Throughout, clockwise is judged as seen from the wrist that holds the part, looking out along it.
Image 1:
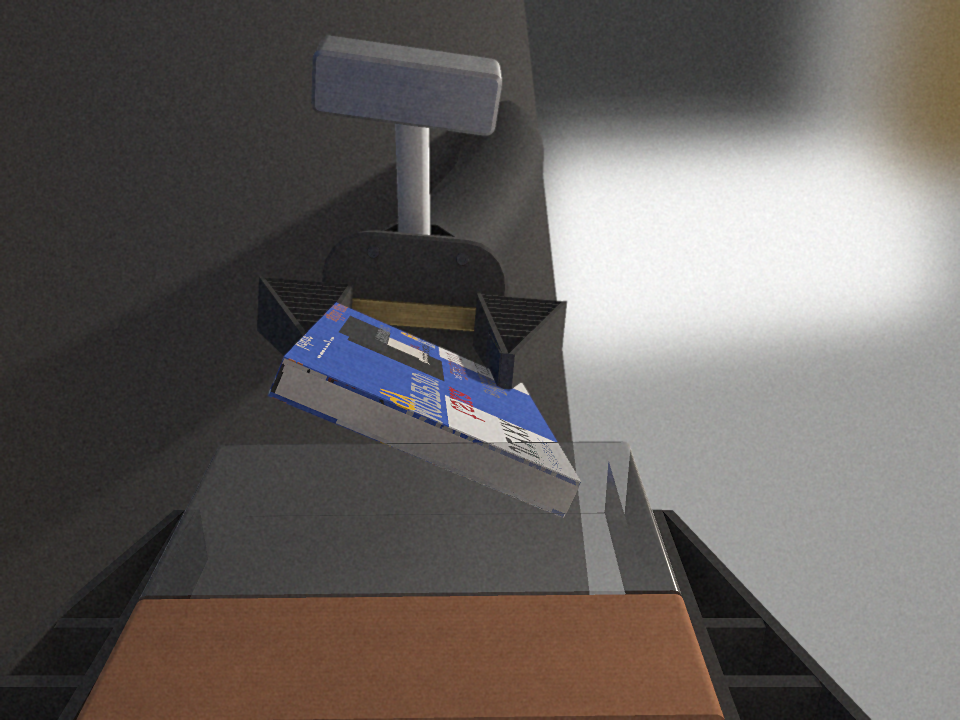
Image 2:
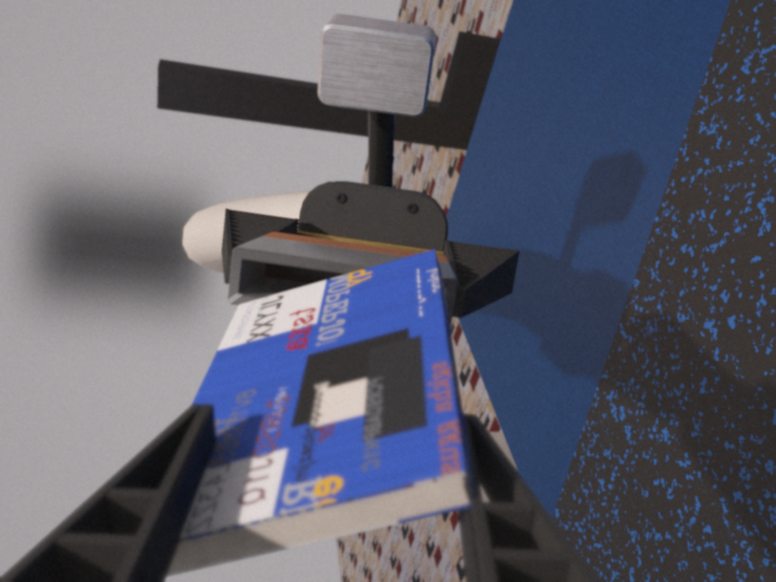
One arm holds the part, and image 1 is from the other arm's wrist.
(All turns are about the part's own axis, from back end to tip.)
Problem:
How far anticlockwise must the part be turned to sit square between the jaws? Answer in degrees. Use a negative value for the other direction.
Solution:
-19
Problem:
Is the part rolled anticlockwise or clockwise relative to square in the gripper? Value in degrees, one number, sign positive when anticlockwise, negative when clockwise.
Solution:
19
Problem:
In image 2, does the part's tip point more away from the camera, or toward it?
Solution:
Away
